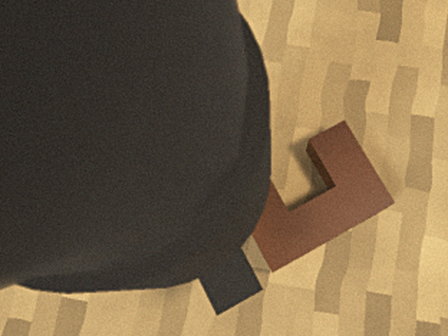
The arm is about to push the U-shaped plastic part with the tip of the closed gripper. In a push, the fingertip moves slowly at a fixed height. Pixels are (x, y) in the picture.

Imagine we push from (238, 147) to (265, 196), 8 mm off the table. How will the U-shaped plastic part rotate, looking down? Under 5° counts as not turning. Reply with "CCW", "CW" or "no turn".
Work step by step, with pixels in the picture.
In the picture, it goes mostly down.
The center of mass is at (310, 202).
The push's line passes left of the center of mass.
Pushing down, left of the center of mass, turns it counterclockwise.
Answer: CCW
